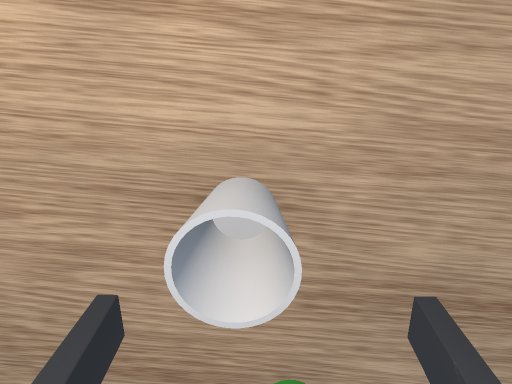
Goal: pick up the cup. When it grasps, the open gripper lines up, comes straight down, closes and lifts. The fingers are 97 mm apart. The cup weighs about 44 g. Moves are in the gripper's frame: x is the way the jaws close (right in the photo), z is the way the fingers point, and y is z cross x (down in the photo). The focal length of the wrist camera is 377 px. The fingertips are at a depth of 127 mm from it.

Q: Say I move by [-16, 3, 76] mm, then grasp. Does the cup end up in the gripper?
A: Yes.

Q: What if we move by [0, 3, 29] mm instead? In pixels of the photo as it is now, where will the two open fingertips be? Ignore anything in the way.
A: [147, 275] and [384, 276]

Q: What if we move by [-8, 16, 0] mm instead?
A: [104, 353] and [379, 355]
